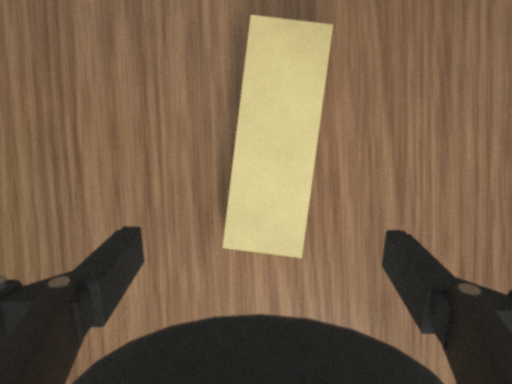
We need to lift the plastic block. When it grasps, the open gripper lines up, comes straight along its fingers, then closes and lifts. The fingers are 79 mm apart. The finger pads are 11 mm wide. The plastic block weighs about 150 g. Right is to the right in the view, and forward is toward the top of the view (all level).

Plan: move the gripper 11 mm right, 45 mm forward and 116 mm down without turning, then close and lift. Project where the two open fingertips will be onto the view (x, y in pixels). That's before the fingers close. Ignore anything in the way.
[218, 137] and [343, 138]

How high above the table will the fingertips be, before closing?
8 mm

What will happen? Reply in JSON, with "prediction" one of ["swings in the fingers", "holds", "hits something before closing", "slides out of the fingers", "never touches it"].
{"prediction": "holds"}

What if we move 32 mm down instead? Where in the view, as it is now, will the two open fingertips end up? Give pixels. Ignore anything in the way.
[168, 229] and [358, 232]

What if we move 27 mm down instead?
[164, 231] and [361, 234]

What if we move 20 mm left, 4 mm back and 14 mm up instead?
[61, 265] and [329, 270]

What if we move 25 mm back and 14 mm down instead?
[156, 304] and [370, 308]
